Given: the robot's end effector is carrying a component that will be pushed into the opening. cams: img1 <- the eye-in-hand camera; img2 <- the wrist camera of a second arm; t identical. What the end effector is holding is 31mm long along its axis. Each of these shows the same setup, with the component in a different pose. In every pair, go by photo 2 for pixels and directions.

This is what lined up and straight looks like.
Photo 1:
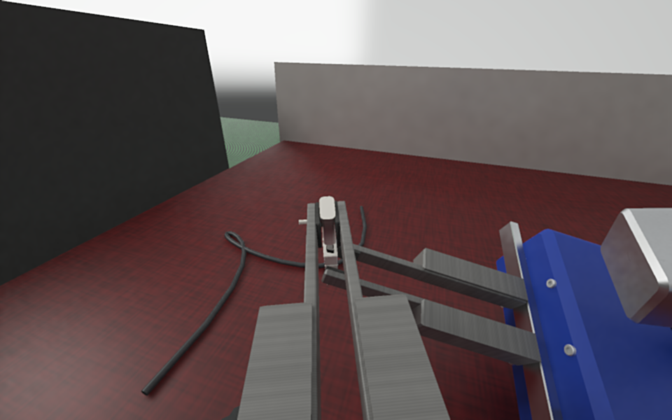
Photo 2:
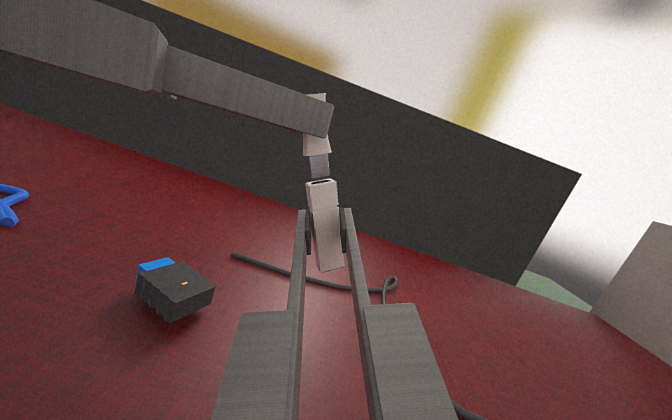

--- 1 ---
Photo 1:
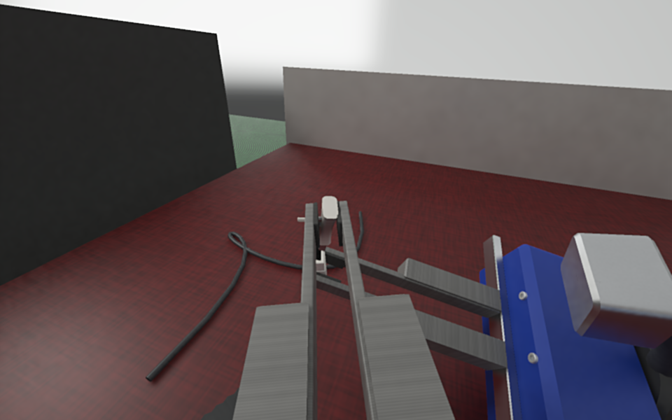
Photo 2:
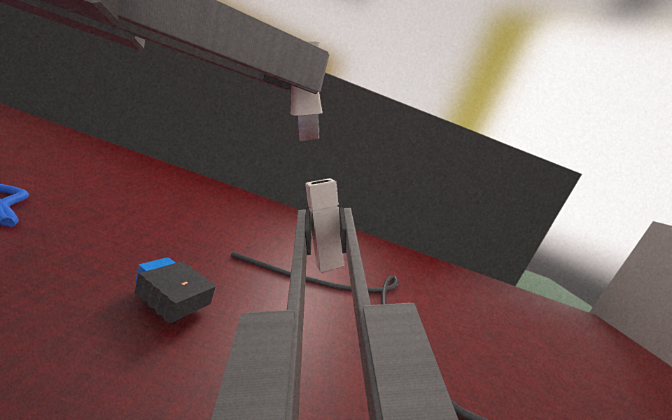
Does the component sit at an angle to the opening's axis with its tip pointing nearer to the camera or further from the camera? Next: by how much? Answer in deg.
further, 9°
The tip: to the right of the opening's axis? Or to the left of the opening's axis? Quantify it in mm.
left, 2.8 mm
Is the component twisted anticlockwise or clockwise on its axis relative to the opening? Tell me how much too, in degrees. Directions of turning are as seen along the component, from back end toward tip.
anticlockwise, 2°
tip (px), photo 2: (308, 139)
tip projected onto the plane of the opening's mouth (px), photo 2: (313, 185)
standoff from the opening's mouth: 17.8 mm

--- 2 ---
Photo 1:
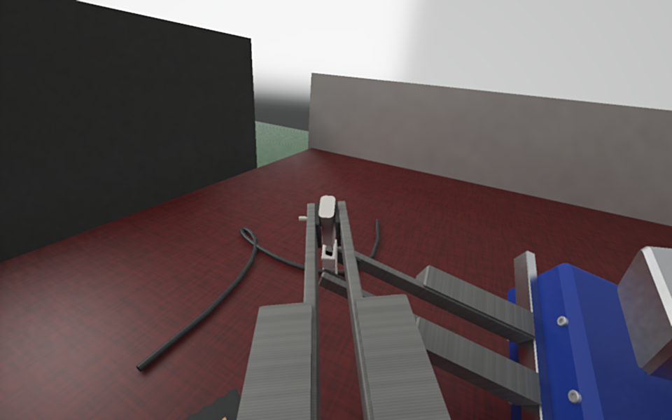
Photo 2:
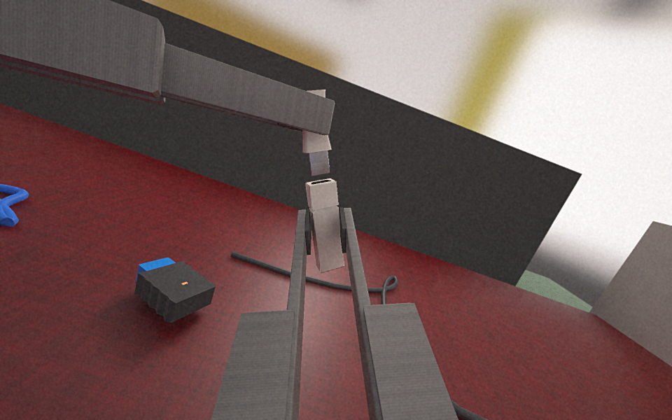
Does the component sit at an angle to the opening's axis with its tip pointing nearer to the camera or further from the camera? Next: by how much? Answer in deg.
0°
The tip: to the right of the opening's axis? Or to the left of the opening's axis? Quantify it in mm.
right, 0.1 mm
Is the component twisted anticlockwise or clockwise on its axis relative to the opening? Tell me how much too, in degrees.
0°
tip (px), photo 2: (319, 173)
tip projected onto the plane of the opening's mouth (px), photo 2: (320, 182)
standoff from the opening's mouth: 3.5 mm
